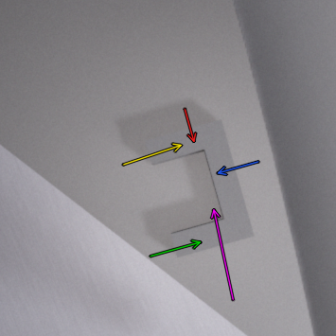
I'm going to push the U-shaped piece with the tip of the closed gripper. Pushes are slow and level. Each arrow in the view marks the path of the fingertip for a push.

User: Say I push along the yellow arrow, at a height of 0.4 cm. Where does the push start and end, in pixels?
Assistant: From (123, 164) to (181, 145)

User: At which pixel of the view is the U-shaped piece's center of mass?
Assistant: (207, 186)

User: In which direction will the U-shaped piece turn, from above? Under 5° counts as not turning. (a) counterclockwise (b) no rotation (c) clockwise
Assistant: c
